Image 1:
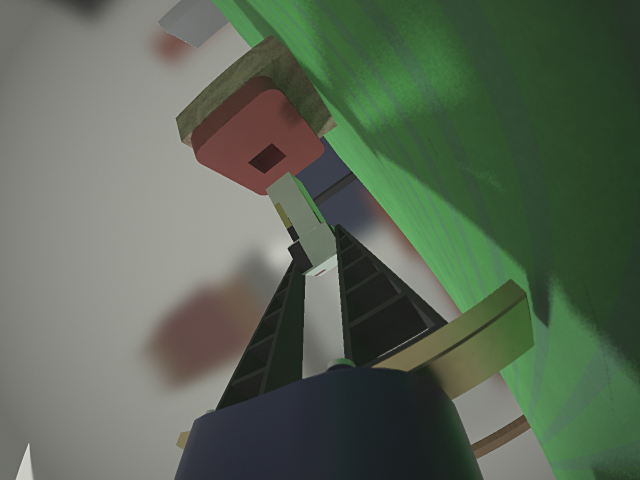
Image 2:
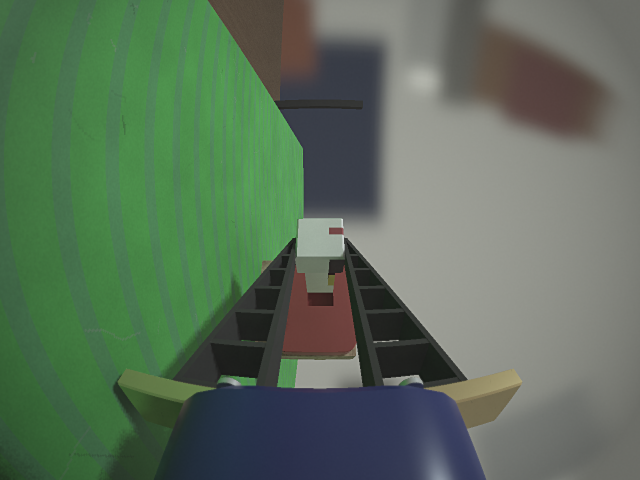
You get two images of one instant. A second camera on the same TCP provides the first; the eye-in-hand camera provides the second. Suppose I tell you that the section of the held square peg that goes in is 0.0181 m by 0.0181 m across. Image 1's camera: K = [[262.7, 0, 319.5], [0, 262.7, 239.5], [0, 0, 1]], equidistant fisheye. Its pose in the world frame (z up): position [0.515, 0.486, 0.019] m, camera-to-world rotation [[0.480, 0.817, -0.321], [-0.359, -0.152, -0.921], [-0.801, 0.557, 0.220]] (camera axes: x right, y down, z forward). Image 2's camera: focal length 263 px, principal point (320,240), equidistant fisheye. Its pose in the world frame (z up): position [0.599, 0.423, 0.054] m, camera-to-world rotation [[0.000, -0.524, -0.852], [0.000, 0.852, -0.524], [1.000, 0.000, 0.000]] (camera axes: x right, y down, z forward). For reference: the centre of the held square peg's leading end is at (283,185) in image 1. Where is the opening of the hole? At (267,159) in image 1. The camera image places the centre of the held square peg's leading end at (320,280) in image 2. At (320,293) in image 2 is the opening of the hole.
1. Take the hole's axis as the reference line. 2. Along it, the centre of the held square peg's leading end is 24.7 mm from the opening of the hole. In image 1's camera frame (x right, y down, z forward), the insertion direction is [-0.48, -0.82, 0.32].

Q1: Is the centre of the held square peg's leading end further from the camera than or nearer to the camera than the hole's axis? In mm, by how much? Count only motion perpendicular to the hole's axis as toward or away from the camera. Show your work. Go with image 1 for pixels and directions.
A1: Image 1: tip at (283,185), hole at (267,159)
Image 2: tip at (320,280), hole at (320,293)
Let g be the gap along the axis, d the offset away from image 1's camera, and s the offset to the right in image 1
s ≈ 0.5 mm
In image 1 it looks 19.7 mm out along the axis: 0.77 g + 0.64 d = 19.7
In image 2 it looks 9.5 mm out along the axis: 0.34 g + 0.91 d + 0.23 s = 9.5
Solving: g = 24.7 mm, d = 1.1 mm
So: 1.1 mm further
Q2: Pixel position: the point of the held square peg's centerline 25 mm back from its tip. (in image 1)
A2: (301,216)
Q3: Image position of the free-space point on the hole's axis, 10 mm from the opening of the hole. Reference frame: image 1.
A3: (273,169)
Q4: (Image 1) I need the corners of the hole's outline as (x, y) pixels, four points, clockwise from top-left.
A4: (247,162), (271,142), (286,156), (264,174)
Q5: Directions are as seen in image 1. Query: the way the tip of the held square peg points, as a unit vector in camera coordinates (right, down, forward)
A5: [-0.48, -0.82, 0.32]
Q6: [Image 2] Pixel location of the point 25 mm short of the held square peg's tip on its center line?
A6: (320,265)
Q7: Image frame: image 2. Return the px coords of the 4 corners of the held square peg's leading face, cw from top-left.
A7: (307,269), (332,269), (332,292), (307,292)
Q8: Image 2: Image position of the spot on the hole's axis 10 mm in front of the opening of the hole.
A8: (320,289)
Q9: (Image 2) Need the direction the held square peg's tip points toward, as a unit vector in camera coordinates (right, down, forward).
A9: [0.00, 0.52, 0.85]
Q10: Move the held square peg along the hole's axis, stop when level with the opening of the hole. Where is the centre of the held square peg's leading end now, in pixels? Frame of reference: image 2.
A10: (320,292)
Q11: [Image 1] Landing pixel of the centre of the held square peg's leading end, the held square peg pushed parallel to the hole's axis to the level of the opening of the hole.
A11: (268,159)
